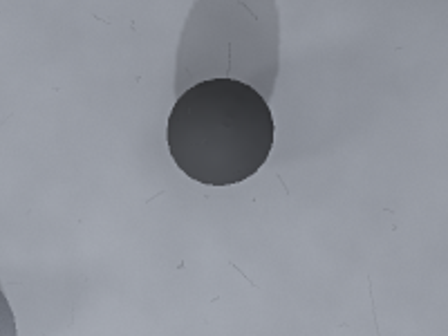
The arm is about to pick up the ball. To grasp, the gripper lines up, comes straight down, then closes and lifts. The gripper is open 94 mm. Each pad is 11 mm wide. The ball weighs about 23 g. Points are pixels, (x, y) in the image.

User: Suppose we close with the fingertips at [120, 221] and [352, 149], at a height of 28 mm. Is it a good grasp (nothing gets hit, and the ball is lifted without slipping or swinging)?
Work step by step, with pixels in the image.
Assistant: Way in: clear.
The fingers overlap it by 5 mm from their tips.
They only catch its edge, so the first finger pushes it aside.
Answer: No.
